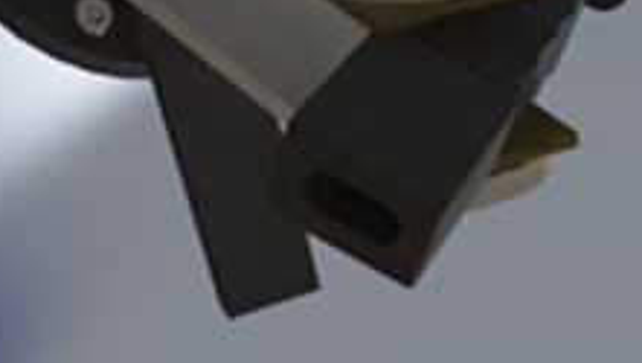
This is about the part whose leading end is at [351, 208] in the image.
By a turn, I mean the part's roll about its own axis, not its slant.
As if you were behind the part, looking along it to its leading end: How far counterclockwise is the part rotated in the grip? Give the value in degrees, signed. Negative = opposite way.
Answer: +30.7
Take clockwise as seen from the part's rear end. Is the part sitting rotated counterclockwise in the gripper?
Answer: yes
